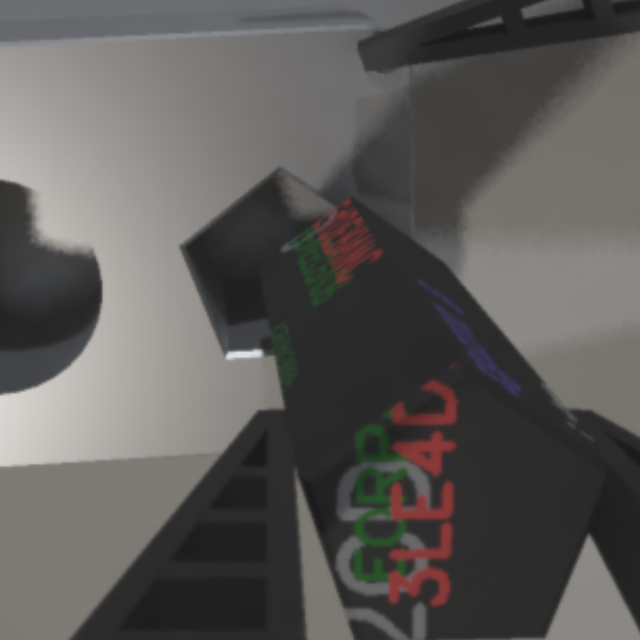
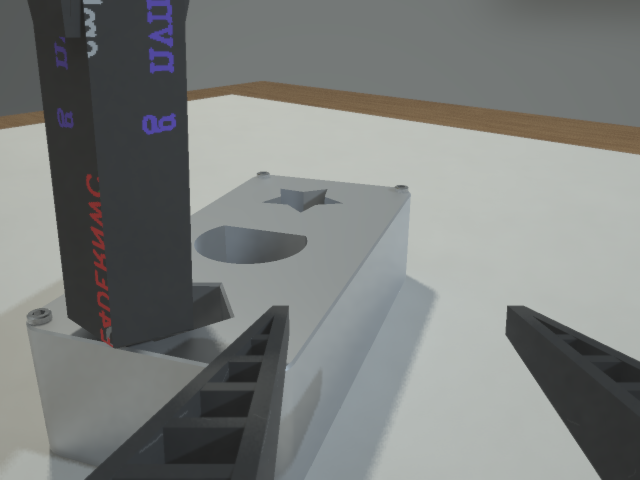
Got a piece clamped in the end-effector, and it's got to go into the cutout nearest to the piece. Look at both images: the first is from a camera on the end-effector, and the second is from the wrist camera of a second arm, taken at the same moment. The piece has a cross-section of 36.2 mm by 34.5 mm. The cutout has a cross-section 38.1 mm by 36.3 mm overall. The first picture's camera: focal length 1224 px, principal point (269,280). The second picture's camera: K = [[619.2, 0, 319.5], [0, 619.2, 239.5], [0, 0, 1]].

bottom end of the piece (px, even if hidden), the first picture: (350,291)
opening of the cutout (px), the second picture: (172,306)
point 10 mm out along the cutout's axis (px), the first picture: (287,288)
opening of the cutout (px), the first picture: (284,272)

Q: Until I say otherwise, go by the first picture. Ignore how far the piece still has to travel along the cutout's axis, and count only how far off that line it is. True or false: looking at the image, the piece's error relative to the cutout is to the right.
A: True
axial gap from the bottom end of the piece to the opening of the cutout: 2.2 mm
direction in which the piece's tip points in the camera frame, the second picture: [-0.05, 0.92, 0.39]

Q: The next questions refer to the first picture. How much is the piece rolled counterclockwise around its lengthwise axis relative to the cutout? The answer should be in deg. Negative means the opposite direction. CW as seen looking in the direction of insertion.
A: -2.6

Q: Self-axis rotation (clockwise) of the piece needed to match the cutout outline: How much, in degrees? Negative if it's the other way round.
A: -2.6

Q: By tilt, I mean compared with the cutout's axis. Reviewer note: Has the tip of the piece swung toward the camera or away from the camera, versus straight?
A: The tip has swung 3.0° away from the camera.

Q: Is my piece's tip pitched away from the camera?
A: Yes.
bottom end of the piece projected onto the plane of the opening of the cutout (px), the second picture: (138,322)
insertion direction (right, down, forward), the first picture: [-0.05, -0.29, 0.95]
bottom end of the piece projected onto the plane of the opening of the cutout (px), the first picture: (349,288)
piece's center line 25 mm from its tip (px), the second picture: (132,237)
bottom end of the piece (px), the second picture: (137,316)

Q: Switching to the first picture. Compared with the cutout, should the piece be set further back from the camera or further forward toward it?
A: Further forward

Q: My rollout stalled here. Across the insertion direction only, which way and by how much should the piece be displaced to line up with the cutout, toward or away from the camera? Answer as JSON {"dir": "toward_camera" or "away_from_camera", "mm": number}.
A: {"dir": "toward_camera", "mm": 7.0}
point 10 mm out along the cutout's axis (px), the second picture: (170,276)

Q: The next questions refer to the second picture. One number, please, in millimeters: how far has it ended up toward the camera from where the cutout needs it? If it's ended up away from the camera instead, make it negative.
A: +7.9 mm

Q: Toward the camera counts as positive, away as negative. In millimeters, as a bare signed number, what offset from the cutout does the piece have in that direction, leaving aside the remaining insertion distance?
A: 7.9
